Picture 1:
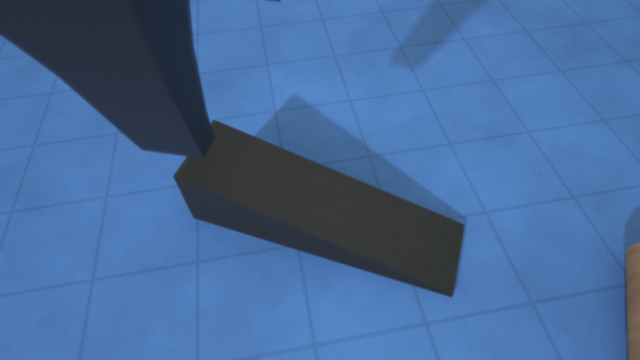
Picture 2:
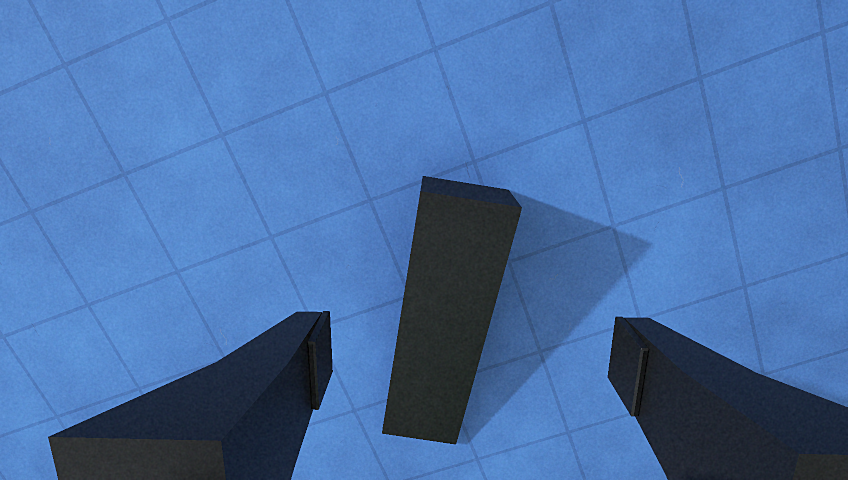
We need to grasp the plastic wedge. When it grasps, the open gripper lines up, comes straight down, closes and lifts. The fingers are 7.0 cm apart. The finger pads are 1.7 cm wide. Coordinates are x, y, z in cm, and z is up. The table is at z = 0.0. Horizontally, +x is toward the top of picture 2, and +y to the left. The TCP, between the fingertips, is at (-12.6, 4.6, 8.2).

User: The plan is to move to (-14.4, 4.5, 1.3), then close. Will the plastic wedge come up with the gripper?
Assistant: Yes
